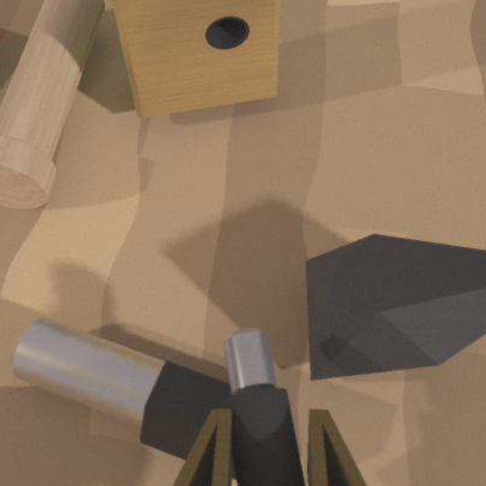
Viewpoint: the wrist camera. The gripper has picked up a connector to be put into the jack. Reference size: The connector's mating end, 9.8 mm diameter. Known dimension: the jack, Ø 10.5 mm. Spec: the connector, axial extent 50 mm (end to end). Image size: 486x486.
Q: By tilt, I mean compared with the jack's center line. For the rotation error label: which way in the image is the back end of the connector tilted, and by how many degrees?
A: Left, 2.1°
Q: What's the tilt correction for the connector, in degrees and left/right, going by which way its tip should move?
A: 2.1° left
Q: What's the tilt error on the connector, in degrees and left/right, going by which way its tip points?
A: 2.1° right
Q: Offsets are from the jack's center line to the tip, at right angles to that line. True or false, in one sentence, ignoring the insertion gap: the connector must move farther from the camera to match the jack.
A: False, it must not move farther from the camera.
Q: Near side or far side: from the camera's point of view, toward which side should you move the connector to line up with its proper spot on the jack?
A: Near side
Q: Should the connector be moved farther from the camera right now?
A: No
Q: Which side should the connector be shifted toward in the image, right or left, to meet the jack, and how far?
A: Right, 12.5 mm
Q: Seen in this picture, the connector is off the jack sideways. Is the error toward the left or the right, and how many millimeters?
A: Toward the left, 12.5 mm
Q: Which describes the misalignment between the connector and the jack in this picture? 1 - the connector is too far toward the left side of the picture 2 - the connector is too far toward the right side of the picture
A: 1
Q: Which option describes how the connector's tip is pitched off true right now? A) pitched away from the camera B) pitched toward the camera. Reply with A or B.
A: B
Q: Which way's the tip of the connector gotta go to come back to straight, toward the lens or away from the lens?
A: Away
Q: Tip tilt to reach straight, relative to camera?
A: 3.6° away from the camera.
